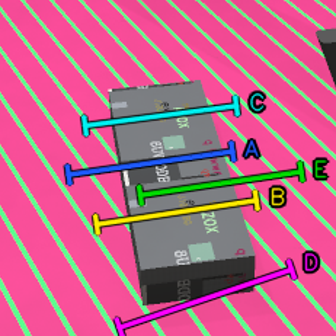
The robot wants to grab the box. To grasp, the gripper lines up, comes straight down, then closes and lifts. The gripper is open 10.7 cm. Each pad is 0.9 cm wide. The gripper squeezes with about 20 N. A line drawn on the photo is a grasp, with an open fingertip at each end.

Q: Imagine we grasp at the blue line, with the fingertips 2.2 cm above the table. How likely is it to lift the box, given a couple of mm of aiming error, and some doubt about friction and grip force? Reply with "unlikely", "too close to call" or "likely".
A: likely
